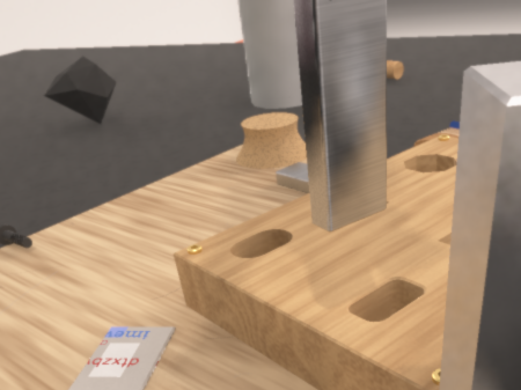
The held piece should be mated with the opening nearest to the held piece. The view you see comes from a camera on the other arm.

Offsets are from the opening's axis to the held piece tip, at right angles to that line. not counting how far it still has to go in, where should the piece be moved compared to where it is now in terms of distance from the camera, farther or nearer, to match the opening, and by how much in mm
farther, 10.1 mm
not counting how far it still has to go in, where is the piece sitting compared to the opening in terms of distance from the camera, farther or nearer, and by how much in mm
nearer, 10.1 mm
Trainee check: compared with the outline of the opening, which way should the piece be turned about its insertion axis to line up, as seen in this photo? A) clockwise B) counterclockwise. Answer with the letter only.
B
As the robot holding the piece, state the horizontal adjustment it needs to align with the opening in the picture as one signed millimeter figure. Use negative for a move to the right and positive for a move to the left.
-9.0 mm
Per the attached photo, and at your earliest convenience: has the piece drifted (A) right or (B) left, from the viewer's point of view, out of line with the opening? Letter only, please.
B
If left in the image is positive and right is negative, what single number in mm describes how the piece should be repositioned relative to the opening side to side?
-9.0 mm
